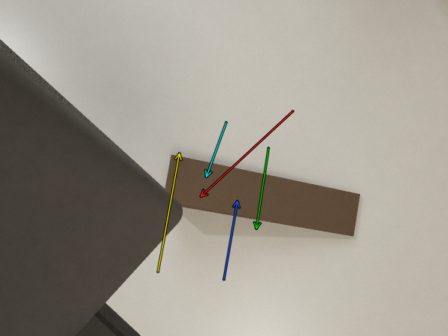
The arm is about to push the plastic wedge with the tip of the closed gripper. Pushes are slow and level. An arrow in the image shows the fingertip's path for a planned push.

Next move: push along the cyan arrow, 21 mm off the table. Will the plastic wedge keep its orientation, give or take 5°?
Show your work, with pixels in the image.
The push goes from (226, 122) to (206, 176).
In the image, it goes mostly down.
The center of mass is at (239, 193).
The push's line passes left of the center of mass.
Pushing down, left of the center of mass, turns it counterclockwise.
Answer: No.
